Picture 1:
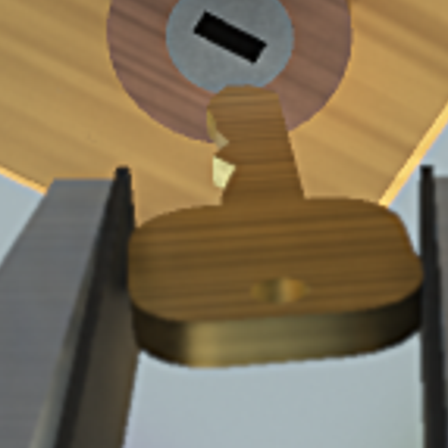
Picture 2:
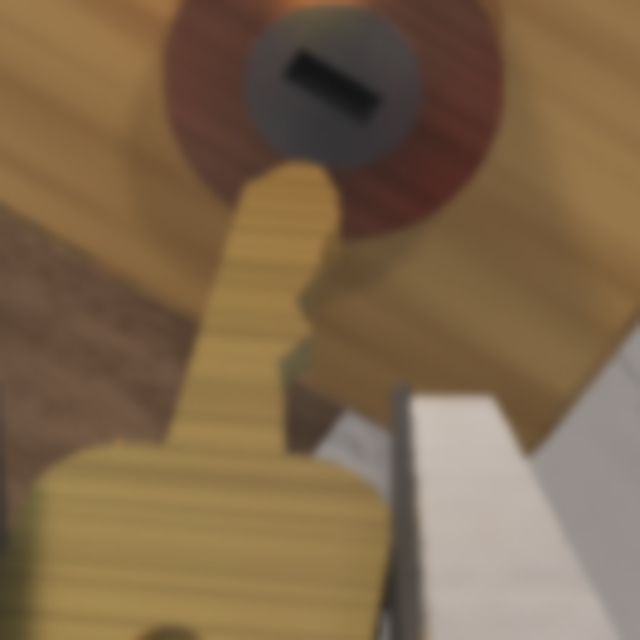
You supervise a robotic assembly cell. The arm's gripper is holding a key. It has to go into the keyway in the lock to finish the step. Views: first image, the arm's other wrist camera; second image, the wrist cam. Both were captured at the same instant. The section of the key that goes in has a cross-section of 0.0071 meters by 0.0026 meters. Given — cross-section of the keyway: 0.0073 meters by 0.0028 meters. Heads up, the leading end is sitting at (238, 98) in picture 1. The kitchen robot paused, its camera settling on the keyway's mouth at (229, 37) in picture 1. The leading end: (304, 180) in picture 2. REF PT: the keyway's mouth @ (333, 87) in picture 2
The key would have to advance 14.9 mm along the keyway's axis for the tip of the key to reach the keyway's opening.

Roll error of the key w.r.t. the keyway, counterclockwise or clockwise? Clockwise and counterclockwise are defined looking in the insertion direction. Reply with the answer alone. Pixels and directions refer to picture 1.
counterclockwise

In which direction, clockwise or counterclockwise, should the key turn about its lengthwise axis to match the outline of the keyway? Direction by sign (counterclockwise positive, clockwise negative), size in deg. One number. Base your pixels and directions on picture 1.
-31.9

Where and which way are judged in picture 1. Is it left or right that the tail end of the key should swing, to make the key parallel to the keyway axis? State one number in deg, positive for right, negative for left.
-4.4

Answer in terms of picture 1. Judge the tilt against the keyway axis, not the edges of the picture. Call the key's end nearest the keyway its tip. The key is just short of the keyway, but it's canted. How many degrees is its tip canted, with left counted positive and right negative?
+4.4°

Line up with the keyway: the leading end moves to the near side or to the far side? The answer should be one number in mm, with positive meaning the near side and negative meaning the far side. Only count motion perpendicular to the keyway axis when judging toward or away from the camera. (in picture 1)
-0.6

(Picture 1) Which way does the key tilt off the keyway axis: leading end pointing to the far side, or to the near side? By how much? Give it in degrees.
far side, 8.3°

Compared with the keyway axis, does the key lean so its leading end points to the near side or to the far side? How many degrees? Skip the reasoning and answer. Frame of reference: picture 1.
far side, 8.3°

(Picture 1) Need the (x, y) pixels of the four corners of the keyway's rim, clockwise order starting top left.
(205, 10), (267, 43), (254, 64), (191, 32)

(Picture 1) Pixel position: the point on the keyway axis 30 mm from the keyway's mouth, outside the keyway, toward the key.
(221, 180)

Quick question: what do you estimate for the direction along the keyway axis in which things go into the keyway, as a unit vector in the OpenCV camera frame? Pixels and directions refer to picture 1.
[-0.04, -0.50, 0.87]

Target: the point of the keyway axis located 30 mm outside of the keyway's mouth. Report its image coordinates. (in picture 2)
(309, 278)

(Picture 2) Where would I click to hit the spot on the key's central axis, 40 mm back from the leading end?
(196, 579)

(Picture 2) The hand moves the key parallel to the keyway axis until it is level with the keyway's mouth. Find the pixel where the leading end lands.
(316, 92)

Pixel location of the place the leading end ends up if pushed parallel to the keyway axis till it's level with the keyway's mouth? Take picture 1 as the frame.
(241, 33)

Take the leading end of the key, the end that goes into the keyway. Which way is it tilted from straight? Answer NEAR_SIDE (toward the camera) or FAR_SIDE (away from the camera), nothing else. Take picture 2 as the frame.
NEAR_SIDE

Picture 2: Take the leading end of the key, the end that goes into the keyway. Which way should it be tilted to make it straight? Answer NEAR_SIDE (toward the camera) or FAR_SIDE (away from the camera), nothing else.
FAR_SIDE
